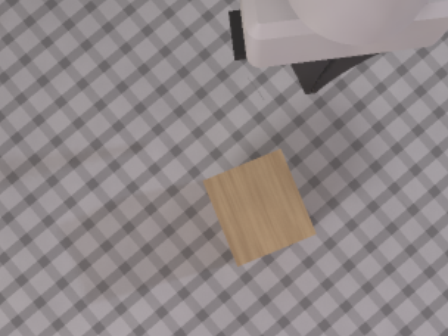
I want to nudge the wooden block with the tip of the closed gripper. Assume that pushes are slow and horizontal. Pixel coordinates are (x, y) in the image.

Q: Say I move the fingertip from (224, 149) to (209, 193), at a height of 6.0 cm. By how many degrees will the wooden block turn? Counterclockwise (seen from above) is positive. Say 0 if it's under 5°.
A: 18
